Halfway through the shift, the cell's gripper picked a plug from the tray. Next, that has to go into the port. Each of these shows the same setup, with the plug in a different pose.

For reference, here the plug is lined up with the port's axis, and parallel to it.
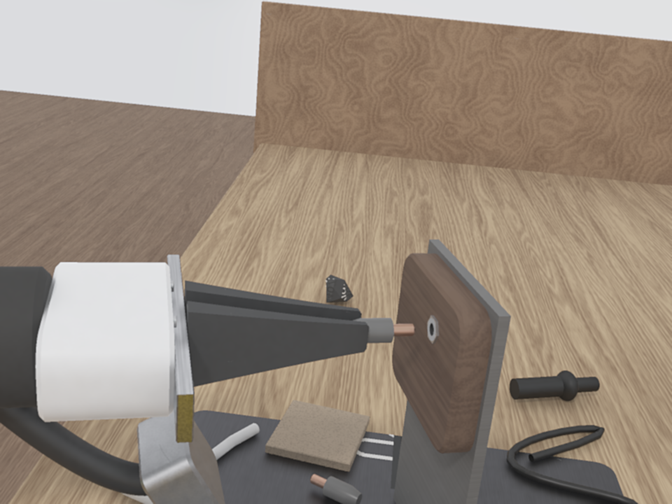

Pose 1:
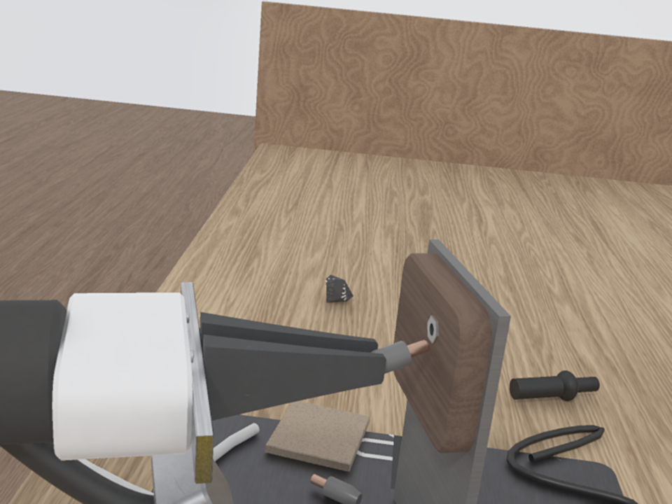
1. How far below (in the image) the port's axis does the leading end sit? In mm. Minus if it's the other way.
6.9

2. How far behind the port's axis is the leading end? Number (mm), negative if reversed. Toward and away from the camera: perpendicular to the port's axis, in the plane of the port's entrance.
-2.3

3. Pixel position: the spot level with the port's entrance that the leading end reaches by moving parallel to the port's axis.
x=434, y=345

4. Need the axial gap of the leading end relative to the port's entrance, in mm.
3.2 mm

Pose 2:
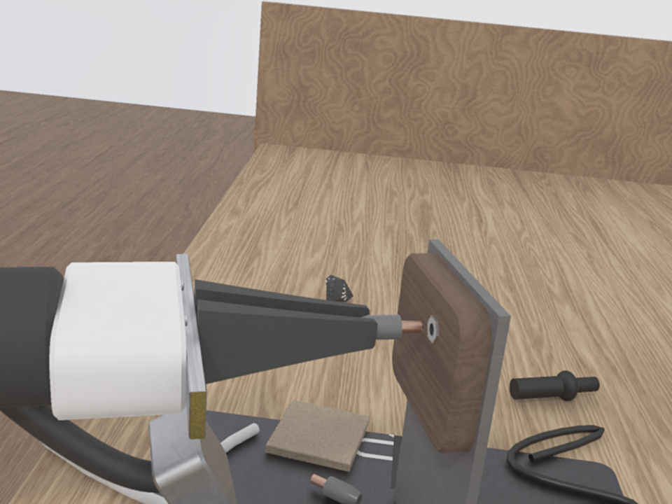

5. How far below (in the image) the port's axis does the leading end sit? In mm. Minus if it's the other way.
-1.4

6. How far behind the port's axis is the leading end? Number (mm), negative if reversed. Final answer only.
2.0

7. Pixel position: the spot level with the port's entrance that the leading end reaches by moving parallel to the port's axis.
x=430, y=326

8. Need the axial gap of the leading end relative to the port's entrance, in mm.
4.0 mm

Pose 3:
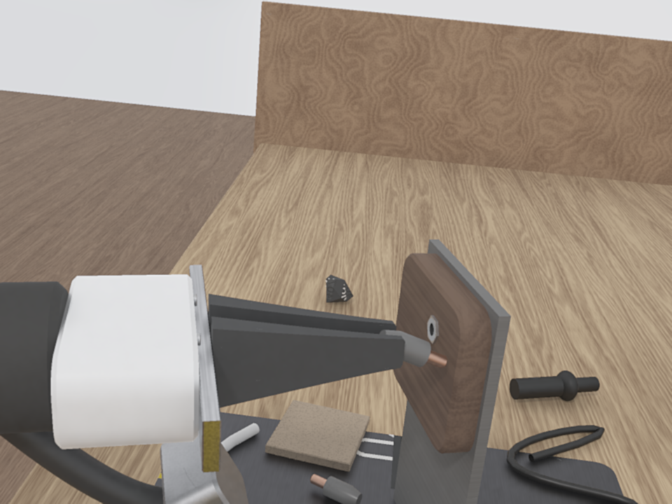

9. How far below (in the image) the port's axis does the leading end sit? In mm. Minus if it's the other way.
14.4

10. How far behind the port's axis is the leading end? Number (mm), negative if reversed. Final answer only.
-20.1

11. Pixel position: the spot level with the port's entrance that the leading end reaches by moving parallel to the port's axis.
x=449, y=362

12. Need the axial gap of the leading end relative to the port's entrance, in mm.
2.1 mm

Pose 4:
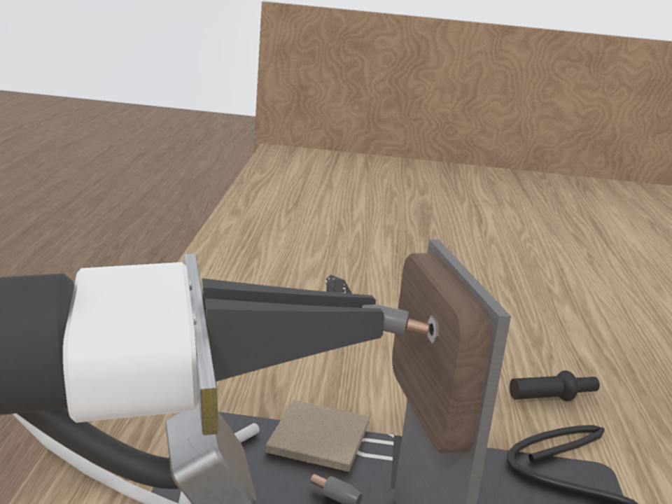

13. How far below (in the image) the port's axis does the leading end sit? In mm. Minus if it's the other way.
-0.1

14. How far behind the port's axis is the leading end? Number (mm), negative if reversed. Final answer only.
-0.1

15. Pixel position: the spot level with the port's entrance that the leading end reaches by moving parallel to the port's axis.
x=431, y=329

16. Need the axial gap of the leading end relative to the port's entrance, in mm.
1.1 mm

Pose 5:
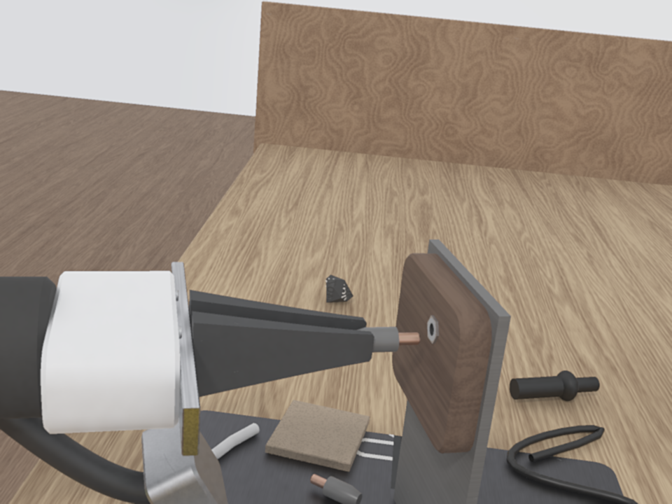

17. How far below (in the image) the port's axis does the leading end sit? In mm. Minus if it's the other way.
3.9

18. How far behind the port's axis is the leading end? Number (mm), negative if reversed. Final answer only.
-1.2

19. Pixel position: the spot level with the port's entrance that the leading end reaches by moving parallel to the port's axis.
x=432, y=338

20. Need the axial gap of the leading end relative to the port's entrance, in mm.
6.5 mm
